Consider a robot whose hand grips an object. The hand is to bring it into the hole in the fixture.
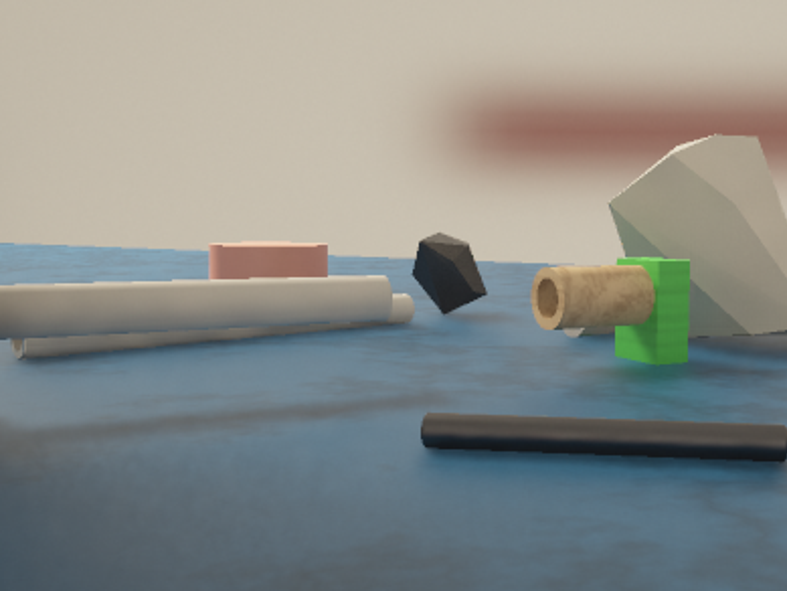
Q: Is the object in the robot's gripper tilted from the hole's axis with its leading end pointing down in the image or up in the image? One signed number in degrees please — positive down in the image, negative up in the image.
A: 0.0
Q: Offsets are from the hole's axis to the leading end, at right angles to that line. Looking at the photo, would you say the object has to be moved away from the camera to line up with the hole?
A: Yes
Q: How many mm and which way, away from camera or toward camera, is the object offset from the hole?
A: 4 mm toward the camera.
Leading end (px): (383,297)
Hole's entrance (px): (547,298)
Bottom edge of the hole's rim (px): (548,319)
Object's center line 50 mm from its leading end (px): (97,308)
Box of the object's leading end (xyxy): [375, 275, 392, 320]
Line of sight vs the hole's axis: 58.7°
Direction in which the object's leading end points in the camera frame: [0.85, -0.05, 0.53]
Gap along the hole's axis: 39 mm
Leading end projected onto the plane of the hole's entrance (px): (557,291)
